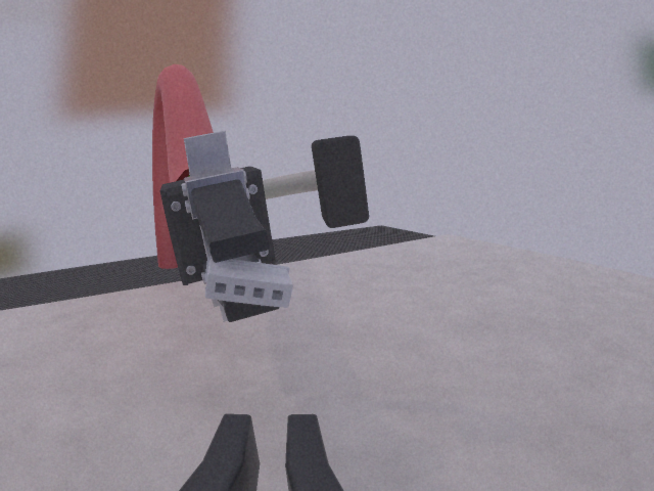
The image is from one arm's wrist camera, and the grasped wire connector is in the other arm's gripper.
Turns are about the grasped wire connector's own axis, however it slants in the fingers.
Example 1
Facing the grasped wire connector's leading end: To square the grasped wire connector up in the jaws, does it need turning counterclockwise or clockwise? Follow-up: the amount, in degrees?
counterclockwise, 20 degrees

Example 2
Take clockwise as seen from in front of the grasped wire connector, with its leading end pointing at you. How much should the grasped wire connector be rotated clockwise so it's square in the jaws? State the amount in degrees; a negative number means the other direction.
-20
